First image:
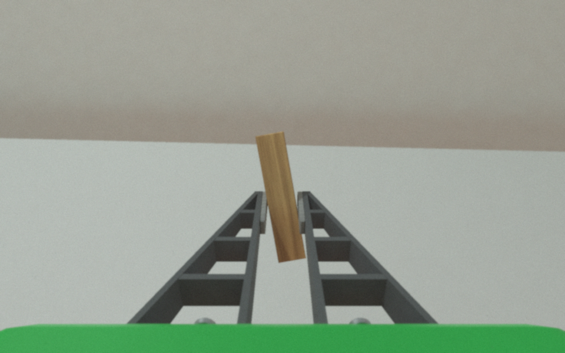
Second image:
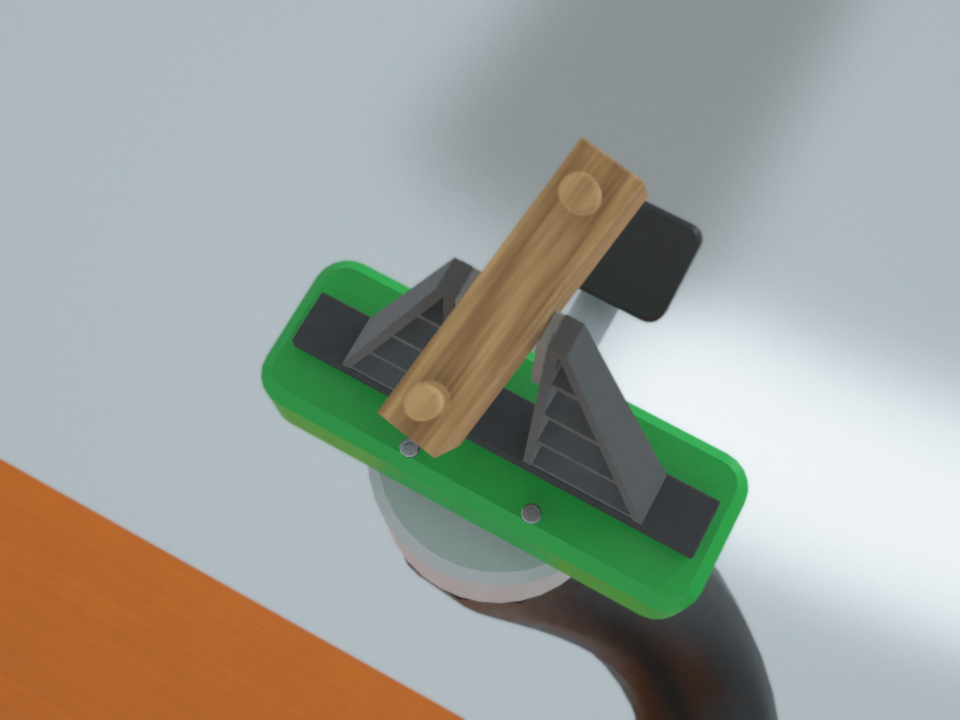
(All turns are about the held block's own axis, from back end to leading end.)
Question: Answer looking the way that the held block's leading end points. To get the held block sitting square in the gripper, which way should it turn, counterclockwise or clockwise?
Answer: Clockwise
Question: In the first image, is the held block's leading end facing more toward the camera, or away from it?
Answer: Away
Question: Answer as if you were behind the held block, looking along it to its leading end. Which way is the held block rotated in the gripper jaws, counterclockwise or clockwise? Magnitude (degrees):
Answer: Counterclockwise, 10°
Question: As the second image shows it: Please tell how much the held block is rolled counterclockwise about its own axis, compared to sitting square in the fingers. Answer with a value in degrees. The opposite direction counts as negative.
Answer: -10
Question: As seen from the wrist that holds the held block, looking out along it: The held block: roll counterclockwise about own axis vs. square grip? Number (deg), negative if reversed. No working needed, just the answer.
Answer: 10
